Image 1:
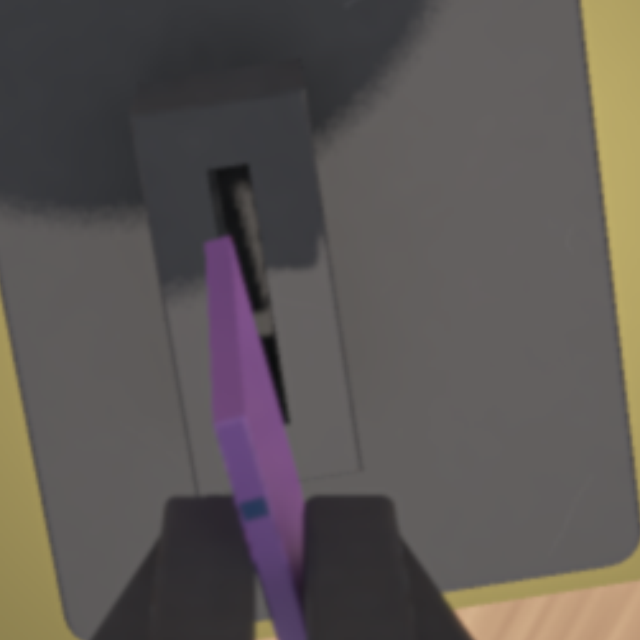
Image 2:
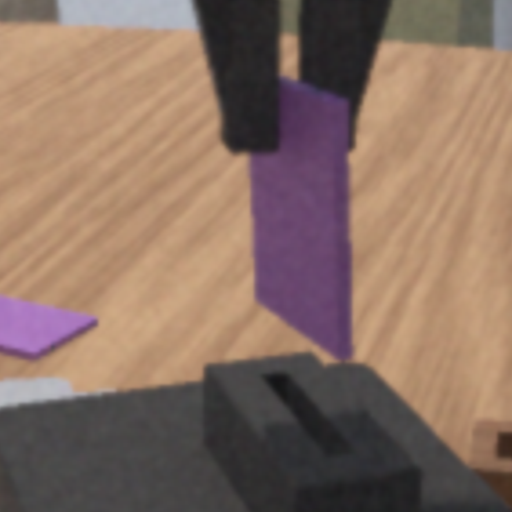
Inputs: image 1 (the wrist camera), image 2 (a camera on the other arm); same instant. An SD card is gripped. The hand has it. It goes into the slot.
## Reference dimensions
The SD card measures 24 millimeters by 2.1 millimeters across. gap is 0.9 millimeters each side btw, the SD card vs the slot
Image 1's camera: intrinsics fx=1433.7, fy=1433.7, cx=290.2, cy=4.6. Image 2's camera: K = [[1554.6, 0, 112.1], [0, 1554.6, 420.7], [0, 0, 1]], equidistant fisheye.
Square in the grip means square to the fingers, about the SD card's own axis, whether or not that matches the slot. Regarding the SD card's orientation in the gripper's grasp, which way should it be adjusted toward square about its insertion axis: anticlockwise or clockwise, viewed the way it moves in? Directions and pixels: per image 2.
Clockwise

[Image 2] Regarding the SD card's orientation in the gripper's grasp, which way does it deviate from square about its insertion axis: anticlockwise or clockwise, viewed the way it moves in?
Anticlockwise

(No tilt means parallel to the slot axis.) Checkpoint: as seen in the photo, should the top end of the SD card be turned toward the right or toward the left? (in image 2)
right

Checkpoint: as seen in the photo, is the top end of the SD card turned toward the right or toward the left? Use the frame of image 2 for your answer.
left

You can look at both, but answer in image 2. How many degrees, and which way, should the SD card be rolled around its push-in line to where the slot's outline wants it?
6° clockwise.

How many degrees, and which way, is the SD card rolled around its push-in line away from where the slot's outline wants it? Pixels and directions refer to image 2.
6° counterclockwise.

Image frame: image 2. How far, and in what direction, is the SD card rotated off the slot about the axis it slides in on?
6 degrees counterclockwise

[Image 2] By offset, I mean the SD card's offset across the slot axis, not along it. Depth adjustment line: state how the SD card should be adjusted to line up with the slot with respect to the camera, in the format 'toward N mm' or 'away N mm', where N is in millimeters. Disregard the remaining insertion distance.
toward 2 mm

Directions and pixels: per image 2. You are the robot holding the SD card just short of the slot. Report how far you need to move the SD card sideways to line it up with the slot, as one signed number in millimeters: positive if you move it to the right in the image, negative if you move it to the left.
+1 mm
